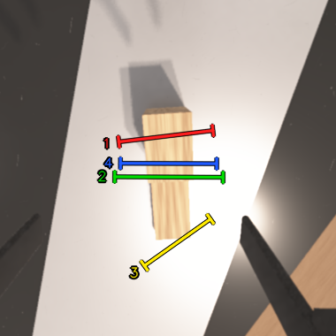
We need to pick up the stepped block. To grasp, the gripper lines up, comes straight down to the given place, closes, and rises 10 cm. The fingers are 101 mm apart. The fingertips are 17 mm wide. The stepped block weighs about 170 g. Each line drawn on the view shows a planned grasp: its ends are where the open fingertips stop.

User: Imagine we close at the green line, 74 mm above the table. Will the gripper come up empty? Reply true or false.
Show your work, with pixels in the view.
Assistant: Open fingertips: (114, 176) and (223, 177)
Way in: clear.
Between the pads: nothing. They close 5 mm short of it.
Answer: true
